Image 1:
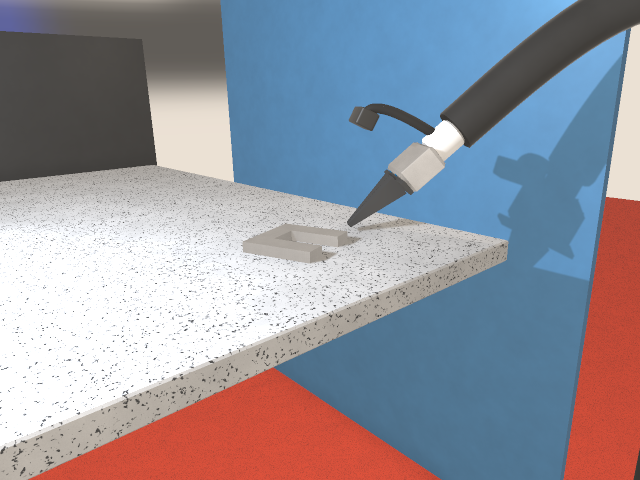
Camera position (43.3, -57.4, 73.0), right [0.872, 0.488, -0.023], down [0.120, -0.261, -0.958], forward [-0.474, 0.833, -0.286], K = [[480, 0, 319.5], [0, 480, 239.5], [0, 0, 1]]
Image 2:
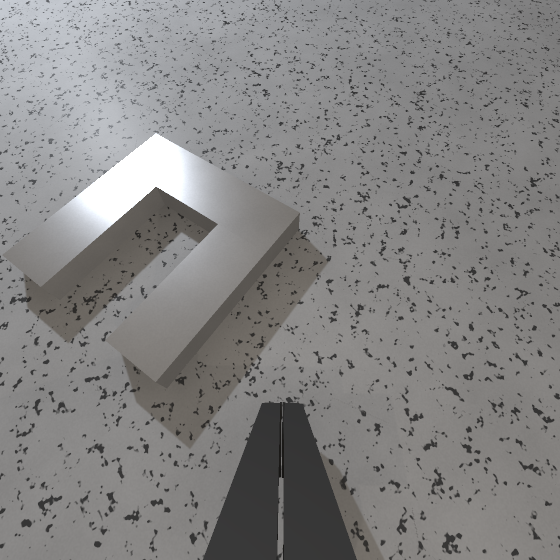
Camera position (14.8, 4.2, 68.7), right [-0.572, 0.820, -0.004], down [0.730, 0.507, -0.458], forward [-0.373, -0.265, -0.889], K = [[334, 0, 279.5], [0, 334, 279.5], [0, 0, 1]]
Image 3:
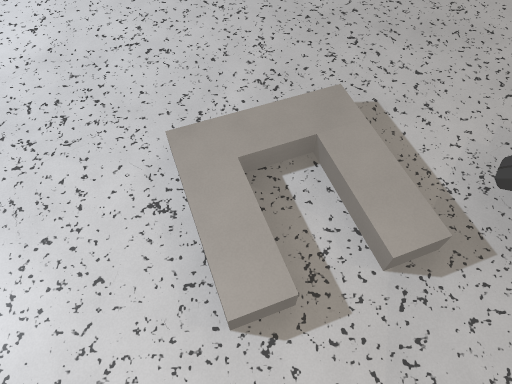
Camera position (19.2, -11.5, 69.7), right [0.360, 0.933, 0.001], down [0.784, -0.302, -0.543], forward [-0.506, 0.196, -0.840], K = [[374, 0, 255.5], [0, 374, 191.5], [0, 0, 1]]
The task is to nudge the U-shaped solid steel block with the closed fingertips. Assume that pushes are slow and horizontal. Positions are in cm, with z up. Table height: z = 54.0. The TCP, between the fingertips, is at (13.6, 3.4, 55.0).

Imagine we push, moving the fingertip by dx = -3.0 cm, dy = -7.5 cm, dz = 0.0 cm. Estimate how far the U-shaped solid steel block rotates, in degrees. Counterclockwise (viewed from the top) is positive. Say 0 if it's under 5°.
0

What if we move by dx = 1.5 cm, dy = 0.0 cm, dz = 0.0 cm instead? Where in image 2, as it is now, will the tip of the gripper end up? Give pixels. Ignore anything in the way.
(259, 442)

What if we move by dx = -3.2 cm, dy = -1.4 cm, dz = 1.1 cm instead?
(299, 314)
